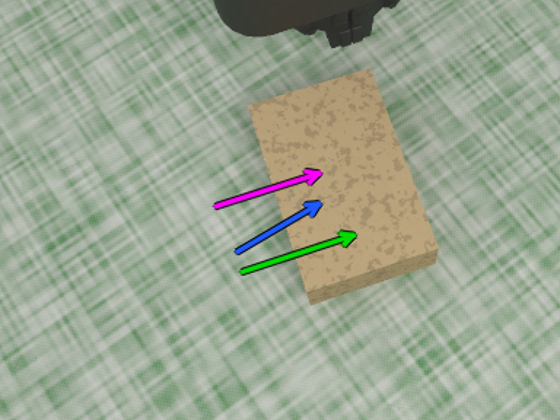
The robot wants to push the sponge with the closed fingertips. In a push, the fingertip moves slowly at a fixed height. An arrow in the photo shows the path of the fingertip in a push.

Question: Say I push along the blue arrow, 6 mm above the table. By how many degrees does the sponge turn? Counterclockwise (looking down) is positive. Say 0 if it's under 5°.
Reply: 0

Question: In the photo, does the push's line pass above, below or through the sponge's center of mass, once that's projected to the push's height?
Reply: Through it

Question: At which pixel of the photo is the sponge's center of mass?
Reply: [341, 184]

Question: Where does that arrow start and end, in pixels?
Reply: From [237, 251] to [318, 203]
